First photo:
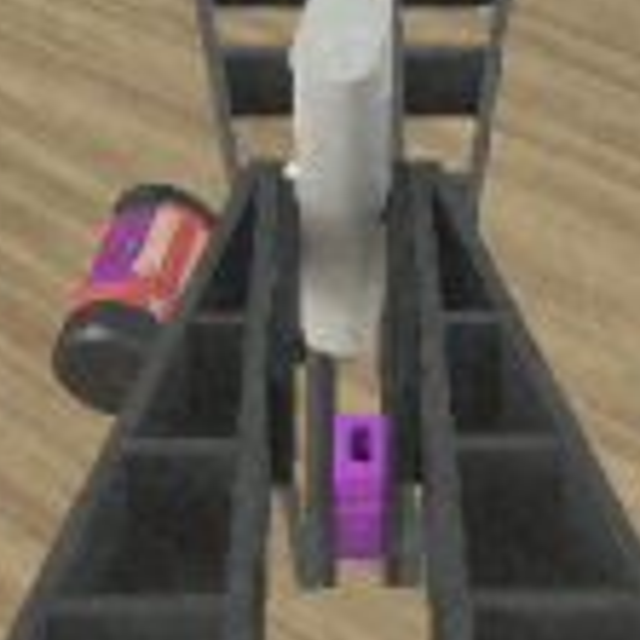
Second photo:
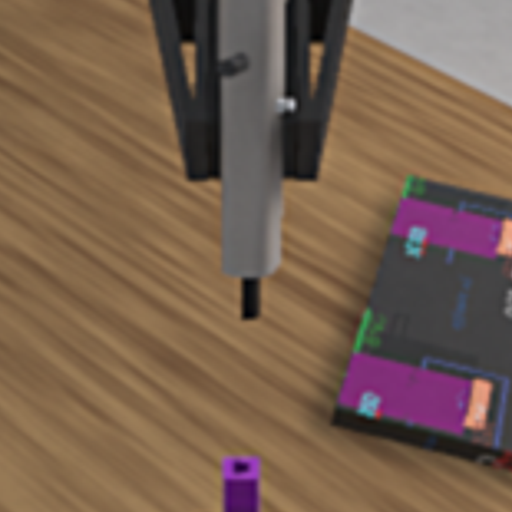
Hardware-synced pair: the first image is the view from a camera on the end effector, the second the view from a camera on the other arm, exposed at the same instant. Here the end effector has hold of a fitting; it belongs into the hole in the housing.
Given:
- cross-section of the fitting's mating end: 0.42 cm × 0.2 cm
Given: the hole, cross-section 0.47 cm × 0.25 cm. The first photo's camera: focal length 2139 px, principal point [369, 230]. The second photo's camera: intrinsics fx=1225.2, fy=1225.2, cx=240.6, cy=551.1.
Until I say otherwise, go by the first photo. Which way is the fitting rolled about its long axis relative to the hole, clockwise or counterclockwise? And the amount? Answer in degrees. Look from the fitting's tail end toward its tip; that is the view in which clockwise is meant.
Unclear from this view: somewhere between 20.0° clockwise and 19.0° counterclockwise. A closer look or another angle would help.
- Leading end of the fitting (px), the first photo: [345, 342]
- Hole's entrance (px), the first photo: [359, 444]
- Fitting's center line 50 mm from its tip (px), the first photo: [342, 37]
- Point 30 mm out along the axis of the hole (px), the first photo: [360, 306]
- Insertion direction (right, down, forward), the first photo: [-0.01, 0.53, 0.85]
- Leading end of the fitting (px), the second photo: [251, 316]
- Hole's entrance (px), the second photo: [241, 467]
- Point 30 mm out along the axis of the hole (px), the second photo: [241, 263]
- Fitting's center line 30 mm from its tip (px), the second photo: [252, 83]
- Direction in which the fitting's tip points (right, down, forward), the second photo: [0.00, 0.88, 0.47]
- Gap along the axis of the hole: 22.6 mm
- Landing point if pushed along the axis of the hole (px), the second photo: [251, 467]
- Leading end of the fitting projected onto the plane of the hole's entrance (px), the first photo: [346, 444]
